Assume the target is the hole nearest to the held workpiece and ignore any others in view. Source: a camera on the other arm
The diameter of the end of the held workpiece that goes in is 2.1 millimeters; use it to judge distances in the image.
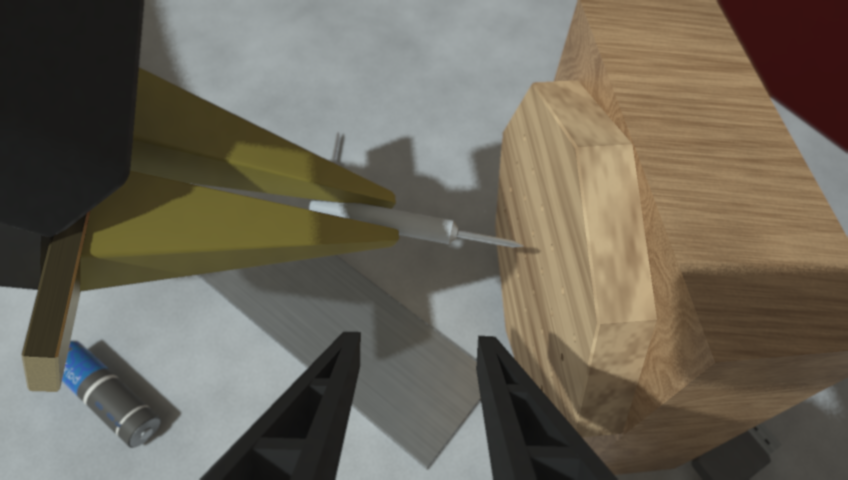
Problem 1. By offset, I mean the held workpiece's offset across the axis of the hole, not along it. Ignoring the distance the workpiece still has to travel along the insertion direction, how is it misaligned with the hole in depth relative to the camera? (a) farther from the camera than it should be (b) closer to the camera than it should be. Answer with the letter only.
b
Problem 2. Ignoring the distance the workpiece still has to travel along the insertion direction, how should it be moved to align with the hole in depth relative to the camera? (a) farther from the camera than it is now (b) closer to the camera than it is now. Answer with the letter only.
a
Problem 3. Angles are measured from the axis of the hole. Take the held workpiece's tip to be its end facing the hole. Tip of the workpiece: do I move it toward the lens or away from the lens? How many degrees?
Away from the lens, 9°
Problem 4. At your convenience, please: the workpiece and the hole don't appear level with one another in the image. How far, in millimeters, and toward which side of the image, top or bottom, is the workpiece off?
Toward the top, 1 mm
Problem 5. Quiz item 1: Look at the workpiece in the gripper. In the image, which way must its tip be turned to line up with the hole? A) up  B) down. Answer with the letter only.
A
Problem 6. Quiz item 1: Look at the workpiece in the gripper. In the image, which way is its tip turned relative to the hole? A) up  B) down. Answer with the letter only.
B
